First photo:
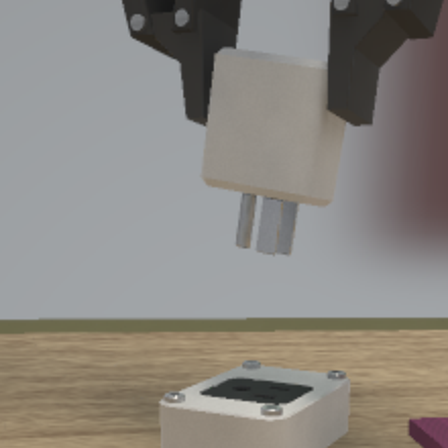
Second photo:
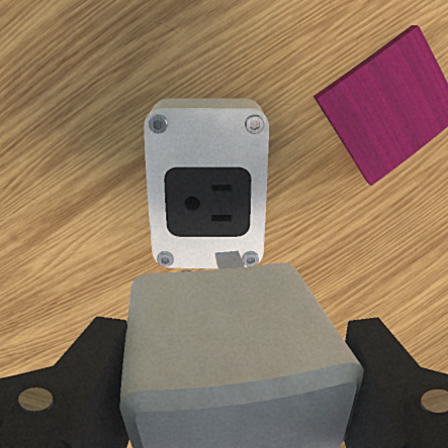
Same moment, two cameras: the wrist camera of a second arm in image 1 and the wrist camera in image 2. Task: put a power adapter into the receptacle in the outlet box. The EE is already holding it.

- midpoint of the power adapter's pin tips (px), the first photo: (259, 250)
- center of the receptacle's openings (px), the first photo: (257, 390)
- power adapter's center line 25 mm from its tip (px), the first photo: (270, 167)
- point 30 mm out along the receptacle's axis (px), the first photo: (258, 299)
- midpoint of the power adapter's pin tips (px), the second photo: (208, 274)
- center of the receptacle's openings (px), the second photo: (207, 203)
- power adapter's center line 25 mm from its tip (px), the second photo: (221, 331)
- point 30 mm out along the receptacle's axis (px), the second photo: (207, 245)
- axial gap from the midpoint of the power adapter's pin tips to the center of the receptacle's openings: 45.4 mm
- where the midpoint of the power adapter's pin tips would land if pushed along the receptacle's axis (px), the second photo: (208, 203)
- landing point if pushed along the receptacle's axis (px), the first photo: (258, 390)

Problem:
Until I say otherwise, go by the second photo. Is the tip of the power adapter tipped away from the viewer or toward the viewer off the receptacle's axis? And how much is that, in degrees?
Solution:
5° away

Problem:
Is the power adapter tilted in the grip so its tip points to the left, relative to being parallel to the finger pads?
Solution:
yes

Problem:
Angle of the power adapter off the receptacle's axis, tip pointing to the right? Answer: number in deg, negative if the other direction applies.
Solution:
-6

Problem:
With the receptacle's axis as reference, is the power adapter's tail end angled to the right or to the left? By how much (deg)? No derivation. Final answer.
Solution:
6° right

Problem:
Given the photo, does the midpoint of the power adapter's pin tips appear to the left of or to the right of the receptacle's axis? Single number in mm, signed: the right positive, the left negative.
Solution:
0.1

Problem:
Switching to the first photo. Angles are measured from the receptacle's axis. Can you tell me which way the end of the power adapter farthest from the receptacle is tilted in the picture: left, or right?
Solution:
Right

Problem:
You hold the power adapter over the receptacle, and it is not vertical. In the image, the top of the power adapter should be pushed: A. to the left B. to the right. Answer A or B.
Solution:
A
